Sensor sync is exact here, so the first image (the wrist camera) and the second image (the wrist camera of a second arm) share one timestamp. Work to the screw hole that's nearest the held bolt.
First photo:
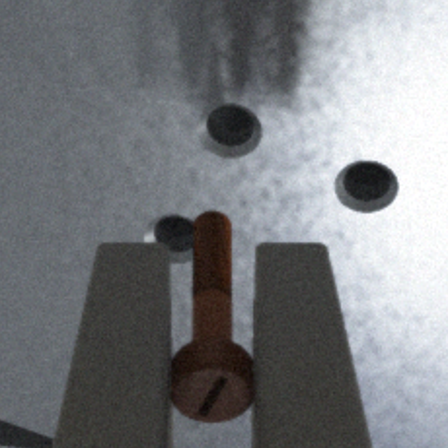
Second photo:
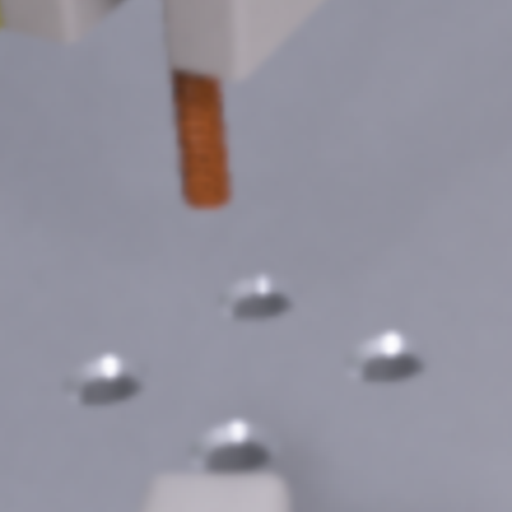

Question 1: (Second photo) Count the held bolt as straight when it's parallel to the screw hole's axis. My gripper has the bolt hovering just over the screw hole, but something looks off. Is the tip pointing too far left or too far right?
Too far left.
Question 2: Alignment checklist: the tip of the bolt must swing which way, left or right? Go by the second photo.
right
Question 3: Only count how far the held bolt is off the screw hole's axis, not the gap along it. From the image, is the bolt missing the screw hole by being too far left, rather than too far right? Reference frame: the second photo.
Yes
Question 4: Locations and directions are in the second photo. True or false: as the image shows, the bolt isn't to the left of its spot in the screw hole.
False
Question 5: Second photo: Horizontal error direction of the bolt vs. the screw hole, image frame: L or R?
L
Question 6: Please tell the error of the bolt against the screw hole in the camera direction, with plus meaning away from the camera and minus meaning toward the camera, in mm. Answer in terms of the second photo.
-3.1 mm
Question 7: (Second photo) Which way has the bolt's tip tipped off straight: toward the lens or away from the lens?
Away from the lens, by 5°.
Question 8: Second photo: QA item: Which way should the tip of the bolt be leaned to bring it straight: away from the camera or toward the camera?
The tip should be leaned 5° toward the camera.
